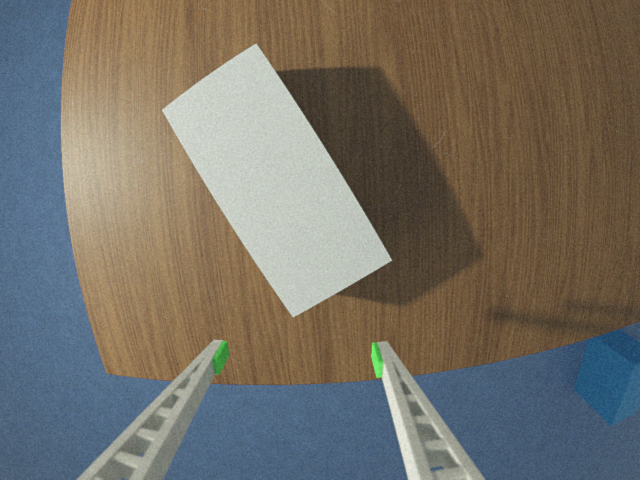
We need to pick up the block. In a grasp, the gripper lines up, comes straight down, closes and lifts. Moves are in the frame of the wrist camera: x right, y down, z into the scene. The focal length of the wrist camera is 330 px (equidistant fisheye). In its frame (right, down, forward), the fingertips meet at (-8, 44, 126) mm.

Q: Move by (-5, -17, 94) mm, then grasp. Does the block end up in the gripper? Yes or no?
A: No

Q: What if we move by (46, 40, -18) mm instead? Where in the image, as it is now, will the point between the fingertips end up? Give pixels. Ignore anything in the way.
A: (414, 453)

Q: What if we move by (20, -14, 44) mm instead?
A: (342, 297)

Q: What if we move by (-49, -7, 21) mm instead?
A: (199, 317)

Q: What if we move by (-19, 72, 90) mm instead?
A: (282, 401)

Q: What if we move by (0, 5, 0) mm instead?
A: (299, 360)

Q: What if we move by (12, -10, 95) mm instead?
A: (326, 289)

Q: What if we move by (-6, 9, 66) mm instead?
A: (295, 328)
